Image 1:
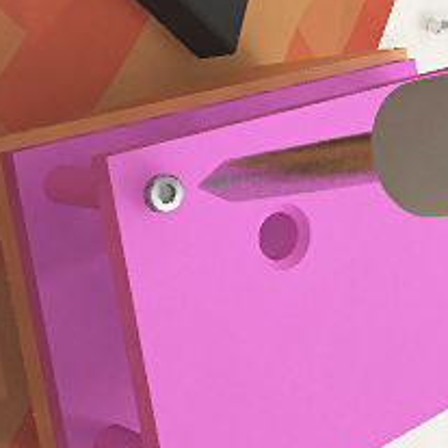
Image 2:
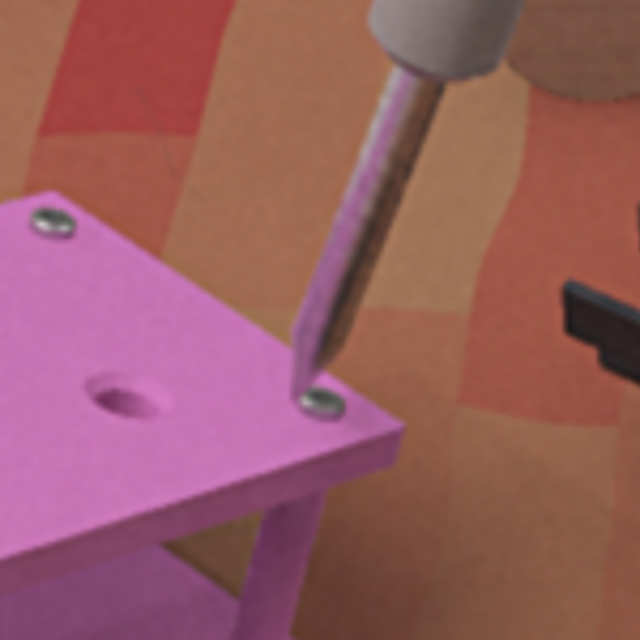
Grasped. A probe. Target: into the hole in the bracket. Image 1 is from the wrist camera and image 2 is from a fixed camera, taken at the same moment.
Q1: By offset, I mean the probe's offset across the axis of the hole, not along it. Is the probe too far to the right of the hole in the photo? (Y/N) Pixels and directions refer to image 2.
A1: Y
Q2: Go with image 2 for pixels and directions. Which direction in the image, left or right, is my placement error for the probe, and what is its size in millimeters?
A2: Right, 14.0 mm
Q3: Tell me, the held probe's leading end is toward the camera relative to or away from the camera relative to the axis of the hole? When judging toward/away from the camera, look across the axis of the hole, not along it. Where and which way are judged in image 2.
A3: Away
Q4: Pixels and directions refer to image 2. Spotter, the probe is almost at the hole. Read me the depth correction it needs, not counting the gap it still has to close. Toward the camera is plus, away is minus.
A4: +2.9 mm
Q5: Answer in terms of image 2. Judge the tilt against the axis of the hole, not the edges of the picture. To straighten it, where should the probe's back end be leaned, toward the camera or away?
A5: It should be leaned away from the camera.
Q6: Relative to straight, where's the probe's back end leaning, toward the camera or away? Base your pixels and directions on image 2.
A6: It's leaning toward the camera.
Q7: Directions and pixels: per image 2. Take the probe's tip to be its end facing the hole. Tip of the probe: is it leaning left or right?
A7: Left.
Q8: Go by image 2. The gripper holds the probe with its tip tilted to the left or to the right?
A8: The tip is tilted to the left.
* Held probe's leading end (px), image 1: [200, 185]
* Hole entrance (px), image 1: [283, 236]
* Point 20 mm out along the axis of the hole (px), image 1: [389, 250]
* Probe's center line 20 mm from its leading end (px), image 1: [301, 169]
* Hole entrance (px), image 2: [129, 395]
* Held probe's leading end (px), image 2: [294, 401]
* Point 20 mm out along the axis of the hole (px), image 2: [180, 195]
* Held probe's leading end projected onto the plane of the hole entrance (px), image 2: [289, 419]
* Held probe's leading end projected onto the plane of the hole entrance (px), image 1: [192, 185]
